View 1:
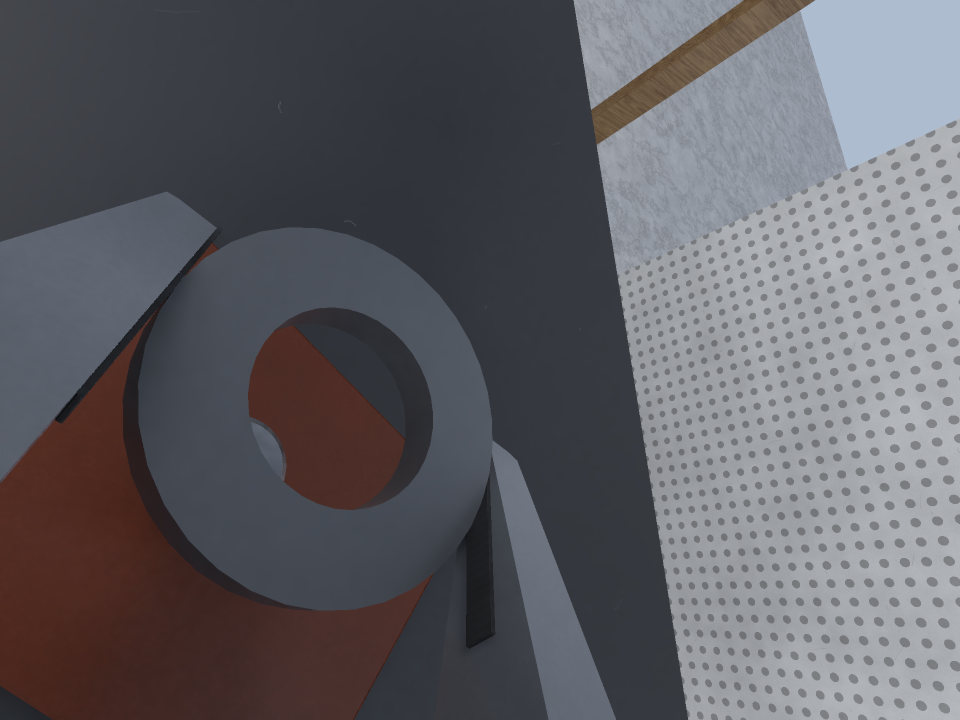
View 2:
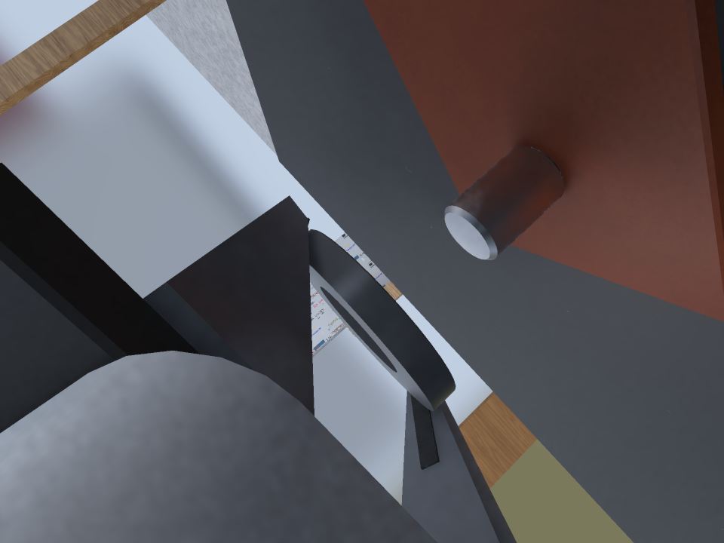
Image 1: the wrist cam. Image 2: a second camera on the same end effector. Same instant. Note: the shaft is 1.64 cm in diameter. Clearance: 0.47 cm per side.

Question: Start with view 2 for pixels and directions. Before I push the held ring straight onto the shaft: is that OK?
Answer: Yes. It's lined up and straight, so push it straight on.
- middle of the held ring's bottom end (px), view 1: (325, 415)
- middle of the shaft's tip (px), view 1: (240, 463)
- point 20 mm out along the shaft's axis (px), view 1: (295, 440)
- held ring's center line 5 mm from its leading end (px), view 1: (343, 407)
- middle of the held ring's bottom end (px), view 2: (379, 309)
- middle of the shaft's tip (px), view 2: (466, 236)
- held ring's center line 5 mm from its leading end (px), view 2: (363, 324)
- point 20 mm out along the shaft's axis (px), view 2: (404, 293)
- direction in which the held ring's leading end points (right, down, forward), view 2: [0.74, -0.65, 0.16]
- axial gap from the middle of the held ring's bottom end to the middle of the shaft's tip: 26 mm
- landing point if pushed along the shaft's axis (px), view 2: (460, 235)
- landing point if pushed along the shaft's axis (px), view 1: (248, 449)

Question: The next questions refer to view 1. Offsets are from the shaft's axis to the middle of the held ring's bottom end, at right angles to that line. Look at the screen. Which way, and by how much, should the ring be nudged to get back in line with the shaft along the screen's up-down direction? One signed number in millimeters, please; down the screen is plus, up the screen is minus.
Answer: +2 mm

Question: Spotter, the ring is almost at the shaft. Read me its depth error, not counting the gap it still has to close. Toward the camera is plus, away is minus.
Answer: -2 mm

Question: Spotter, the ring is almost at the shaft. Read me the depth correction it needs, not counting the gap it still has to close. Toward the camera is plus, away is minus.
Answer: +2 mm
